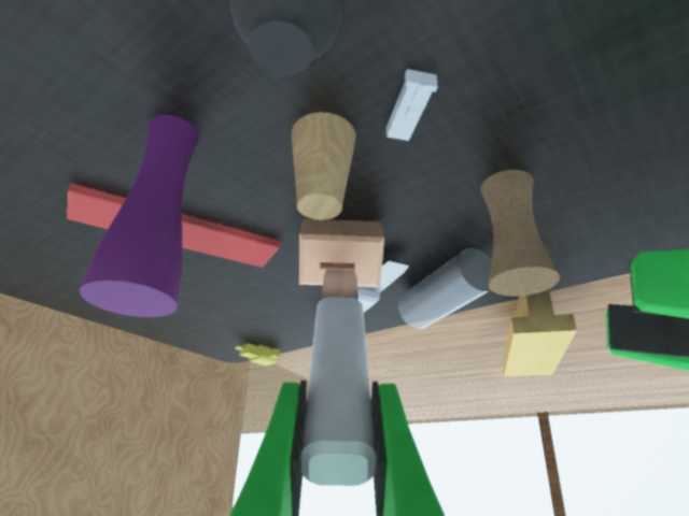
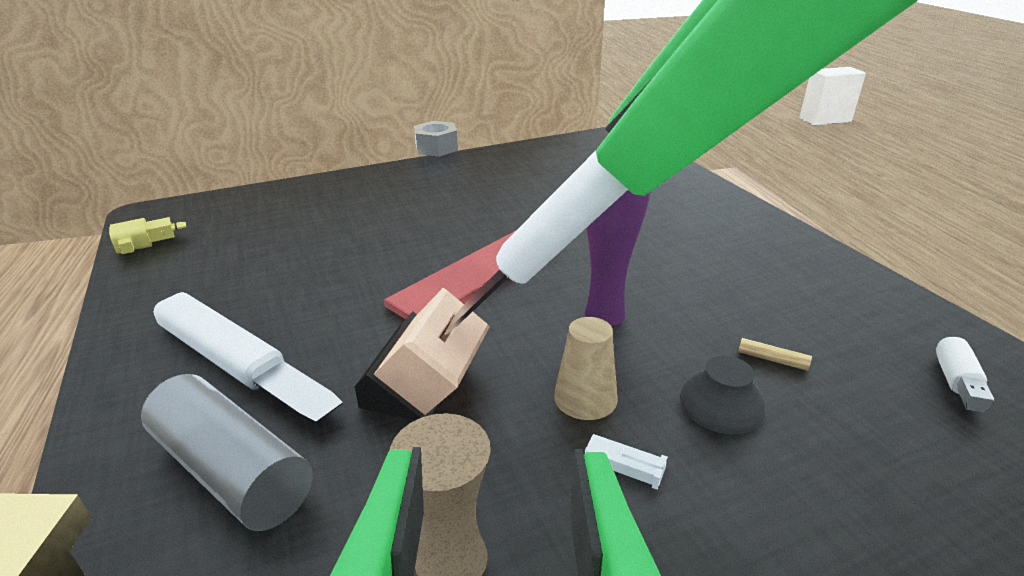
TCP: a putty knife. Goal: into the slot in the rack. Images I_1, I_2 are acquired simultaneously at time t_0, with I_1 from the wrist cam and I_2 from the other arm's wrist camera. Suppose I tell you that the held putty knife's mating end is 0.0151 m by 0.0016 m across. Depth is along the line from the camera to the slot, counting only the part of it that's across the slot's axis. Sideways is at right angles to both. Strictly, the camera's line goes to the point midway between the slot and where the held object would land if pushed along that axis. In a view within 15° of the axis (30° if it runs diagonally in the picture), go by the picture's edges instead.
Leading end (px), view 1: (340, 270)
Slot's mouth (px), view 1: (337, 266)
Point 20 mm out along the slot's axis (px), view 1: (336, 284)
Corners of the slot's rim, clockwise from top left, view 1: (320, 262), (354, 263), (354, 269), (319, 268)
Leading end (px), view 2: (450, 324)
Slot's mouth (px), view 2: (450, 327)
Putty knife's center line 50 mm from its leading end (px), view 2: (529, 248)
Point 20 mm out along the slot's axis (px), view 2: (479, 299)
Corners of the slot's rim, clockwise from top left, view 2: (454, 313), (460, 317), (445, 342), (439, 337)
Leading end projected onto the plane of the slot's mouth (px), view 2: (447, 327)
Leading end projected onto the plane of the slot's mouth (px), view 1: (340, 268)
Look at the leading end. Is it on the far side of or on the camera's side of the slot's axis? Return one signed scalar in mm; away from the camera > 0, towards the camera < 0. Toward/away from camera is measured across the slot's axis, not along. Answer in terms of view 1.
1.0
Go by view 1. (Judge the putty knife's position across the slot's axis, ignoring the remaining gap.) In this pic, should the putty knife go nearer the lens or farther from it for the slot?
Nearer
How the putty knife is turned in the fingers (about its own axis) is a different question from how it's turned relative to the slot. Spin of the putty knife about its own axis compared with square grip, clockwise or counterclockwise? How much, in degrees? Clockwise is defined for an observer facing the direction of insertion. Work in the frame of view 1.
0°
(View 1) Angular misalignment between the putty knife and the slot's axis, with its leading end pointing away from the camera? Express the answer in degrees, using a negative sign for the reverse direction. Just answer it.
0
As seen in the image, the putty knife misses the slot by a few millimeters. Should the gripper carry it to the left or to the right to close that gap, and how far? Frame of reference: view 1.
To the left, 1.4 mm
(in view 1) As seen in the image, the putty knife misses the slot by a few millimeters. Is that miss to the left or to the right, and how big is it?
To the right, 1.4 mm
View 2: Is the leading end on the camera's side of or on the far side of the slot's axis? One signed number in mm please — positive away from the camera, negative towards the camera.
-1.6
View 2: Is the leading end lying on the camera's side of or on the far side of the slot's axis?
Camera's side
